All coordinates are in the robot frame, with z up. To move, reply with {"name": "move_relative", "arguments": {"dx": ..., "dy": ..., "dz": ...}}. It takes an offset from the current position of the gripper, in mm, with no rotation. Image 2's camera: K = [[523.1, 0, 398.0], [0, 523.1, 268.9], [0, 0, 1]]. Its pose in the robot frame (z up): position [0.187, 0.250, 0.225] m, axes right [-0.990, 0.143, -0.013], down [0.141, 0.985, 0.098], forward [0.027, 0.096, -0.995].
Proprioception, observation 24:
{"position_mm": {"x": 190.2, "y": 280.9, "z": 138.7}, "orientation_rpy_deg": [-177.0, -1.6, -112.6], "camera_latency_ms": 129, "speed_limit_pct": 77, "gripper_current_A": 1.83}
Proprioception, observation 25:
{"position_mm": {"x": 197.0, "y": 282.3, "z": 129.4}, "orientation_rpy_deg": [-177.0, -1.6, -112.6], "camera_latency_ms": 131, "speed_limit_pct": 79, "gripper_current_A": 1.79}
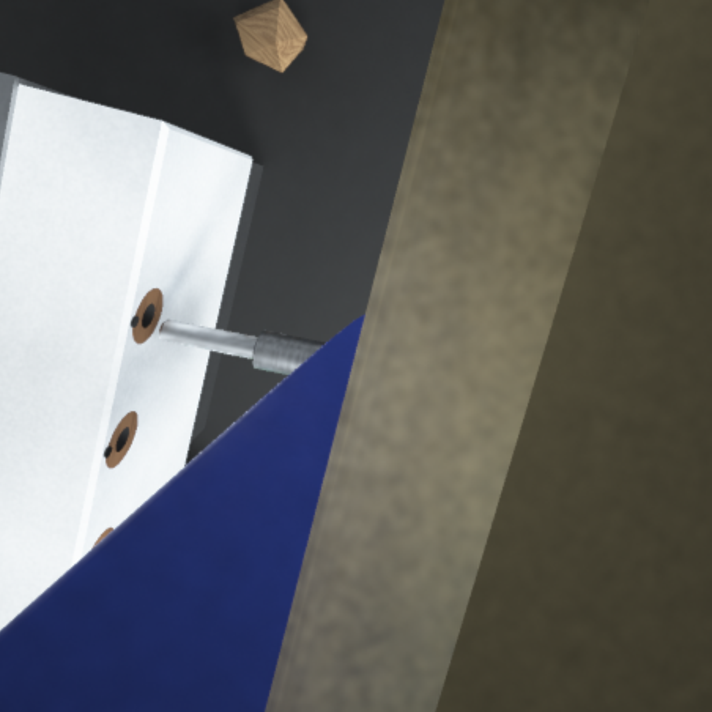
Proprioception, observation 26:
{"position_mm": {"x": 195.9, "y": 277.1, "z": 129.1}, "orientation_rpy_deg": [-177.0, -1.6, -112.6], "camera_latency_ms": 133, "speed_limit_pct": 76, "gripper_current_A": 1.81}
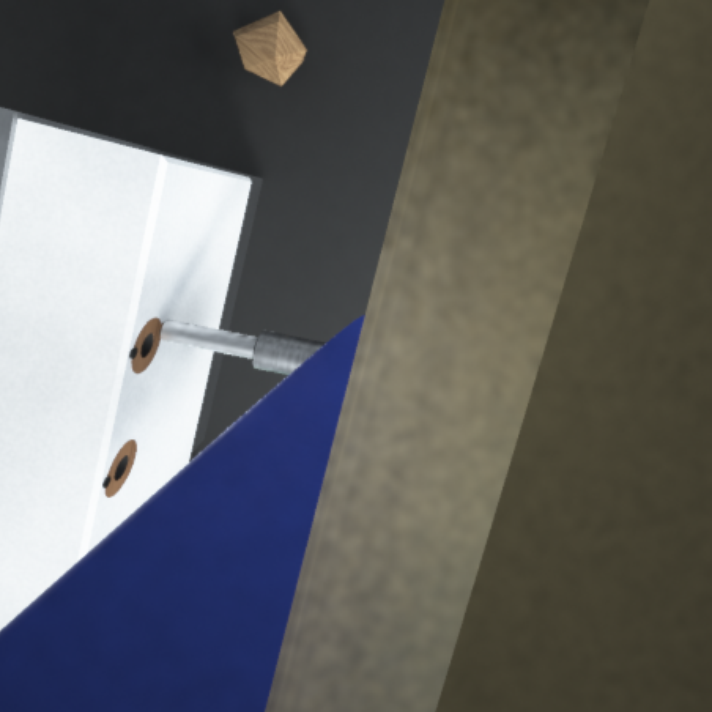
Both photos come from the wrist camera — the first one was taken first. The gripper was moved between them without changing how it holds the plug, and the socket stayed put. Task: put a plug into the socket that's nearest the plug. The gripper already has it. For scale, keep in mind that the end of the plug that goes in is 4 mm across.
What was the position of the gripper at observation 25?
{"x": 197.0, "y": 282.3, "z": 129.4}
